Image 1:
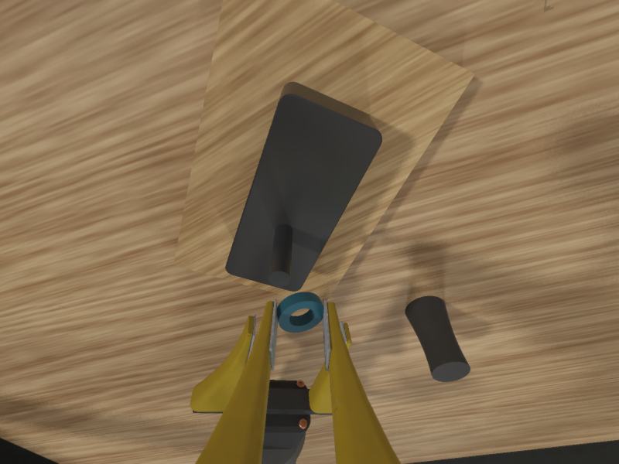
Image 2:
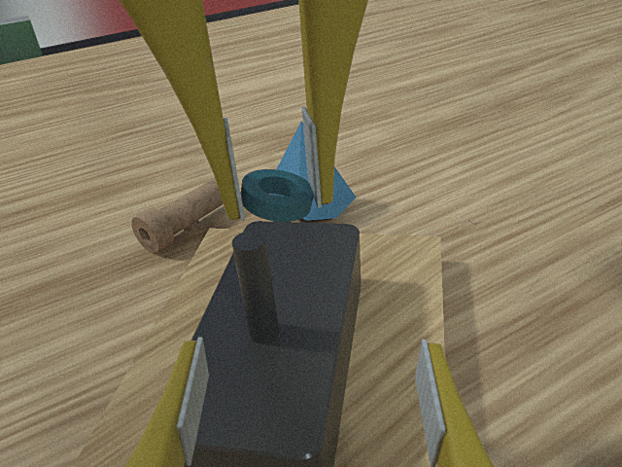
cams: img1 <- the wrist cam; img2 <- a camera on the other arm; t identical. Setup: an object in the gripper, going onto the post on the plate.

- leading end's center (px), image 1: [298, 307]
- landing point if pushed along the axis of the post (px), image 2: [280, 242]
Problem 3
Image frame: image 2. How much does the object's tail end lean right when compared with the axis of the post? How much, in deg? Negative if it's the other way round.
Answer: +14.7
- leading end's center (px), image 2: [275, 203]
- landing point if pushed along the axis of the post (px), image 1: [299, 285]
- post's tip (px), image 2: [248, 240]
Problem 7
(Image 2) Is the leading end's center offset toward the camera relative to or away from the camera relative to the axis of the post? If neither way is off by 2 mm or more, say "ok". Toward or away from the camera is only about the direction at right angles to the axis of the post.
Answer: toward
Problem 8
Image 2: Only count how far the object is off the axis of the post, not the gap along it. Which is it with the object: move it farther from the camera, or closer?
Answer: Move it farther from the camera, 2.7 mm.
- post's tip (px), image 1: [279, 279]
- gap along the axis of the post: 10.3 mm
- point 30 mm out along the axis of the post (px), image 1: [272, 355]
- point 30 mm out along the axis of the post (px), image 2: [227, 116]
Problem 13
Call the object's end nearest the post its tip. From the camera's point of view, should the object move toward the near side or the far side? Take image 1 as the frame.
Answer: Toward the near side.
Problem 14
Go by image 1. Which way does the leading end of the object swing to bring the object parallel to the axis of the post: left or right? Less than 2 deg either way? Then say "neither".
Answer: right
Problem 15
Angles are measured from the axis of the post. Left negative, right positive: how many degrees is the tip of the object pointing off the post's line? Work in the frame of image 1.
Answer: -14.7°
